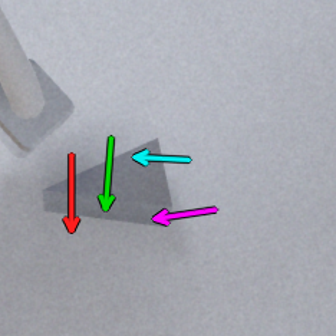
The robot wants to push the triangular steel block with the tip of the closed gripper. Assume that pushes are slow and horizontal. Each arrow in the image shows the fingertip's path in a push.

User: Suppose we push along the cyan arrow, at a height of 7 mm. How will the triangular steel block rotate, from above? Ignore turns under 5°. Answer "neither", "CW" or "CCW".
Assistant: CCW

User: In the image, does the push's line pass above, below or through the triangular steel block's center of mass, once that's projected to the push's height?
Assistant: Above it

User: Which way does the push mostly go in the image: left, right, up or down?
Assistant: left

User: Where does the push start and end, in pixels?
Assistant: From (188, 159) to (135, 157)
